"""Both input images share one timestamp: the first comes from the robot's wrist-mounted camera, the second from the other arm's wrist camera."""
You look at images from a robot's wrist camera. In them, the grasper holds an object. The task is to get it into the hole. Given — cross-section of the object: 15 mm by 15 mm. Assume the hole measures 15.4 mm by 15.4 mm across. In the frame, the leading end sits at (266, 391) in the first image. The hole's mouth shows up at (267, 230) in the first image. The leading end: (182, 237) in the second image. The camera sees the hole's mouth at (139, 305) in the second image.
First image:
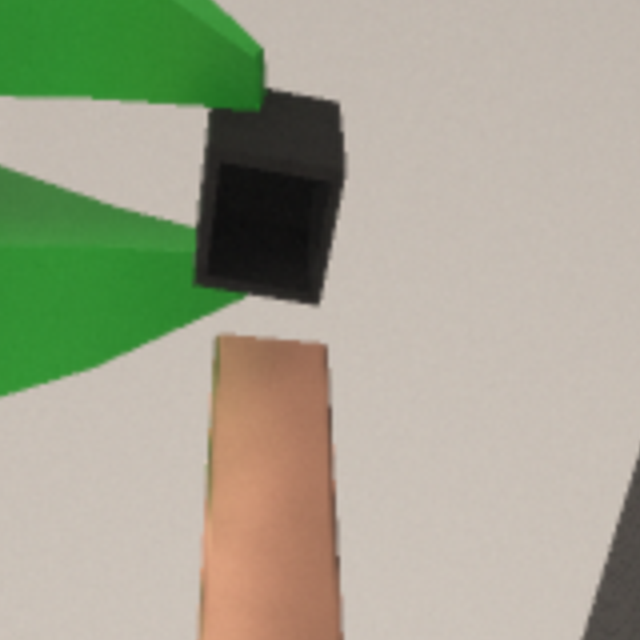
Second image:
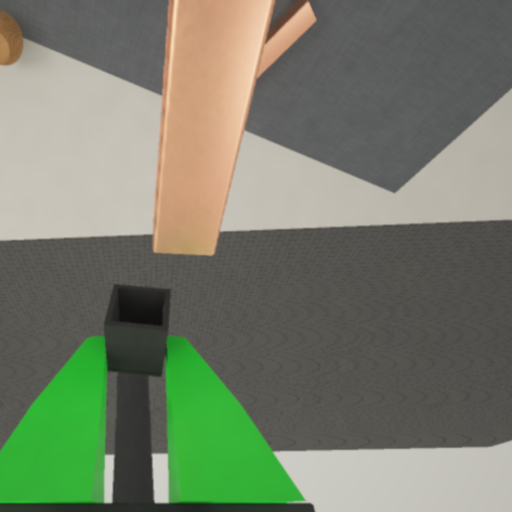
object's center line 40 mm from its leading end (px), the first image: (265, 584)
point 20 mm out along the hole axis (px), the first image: (267, 302)
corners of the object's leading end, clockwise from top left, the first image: (214, 332), (329, 343), (315, 446), (208, 436)
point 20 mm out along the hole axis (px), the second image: (141, 250)
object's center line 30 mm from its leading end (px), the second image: (203, 96)
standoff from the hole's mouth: 23.8 mm
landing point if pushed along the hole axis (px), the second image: (172, 305)
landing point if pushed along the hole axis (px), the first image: (266, 302)
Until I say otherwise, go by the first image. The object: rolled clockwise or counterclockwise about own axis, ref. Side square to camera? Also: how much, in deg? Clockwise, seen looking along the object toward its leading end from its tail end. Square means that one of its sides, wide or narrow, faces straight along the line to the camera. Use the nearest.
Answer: clockwise, 5°
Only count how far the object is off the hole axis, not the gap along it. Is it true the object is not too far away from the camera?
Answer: No
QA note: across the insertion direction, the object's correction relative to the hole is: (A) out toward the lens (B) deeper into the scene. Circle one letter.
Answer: A
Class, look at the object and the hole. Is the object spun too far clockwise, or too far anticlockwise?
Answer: anticlockwise
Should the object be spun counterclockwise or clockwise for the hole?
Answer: Clockwise
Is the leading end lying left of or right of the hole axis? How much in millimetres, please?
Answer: left, 0.2 mm
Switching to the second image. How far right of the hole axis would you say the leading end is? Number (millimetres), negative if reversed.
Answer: 10.1
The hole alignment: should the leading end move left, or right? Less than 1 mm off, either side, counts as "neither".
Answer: left
